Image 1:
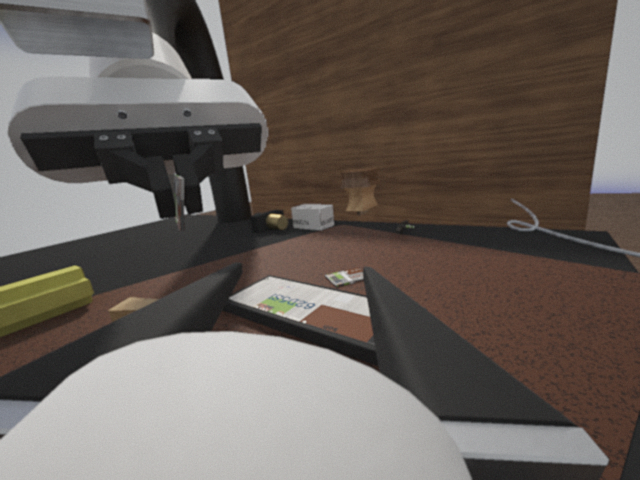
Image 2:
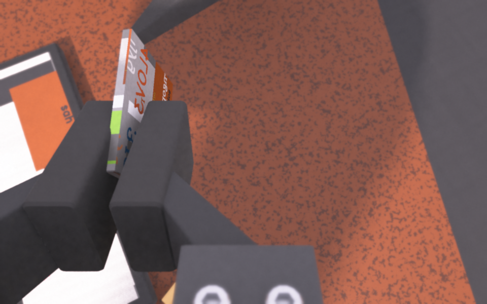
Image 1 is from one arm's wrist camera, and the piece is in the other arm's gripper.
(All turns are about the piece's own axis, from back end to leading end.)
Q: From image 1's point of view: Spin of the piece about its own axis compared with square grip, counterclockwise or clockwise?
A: clockwise
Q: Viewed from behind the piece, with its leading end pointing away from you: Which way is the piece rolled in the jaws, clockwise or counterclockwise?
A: counterclockwise
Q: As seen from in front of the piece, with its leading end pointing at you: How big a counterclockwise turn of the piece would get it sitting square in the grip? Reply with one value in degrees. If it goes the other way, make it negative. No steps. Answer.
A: 11
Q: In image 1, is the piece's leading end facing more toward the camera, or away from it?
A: toward
